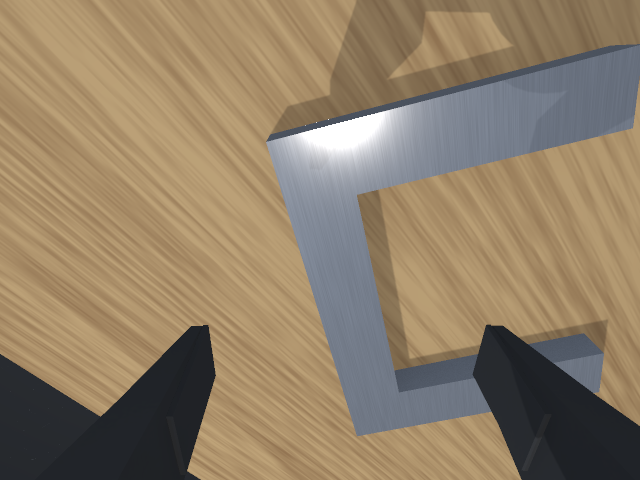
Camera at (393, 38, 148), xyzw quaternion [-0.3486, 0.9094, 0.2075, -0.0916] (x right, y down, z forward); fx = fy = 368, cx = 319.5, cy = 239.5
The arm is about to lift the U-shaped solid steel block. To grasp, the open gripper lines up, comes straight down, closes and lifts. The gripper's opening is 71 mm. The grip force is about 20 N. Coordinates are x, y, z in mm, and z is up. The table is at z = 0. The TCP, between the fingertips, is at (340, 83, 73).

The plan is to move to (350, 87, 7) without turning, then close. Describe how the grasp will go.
It swings in the fingers, since they grip too far from its center of mass.

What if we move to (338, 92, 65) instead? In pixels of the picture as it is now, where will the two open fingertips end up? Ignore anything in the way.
(207, 351) and (448, 350)

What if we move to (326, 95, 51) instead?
(240, 344) and (448, 344)

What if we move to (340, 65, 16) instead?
(275, 218) and (456, 219)

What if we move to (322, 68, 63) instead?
(302, 326) and (541, 326)
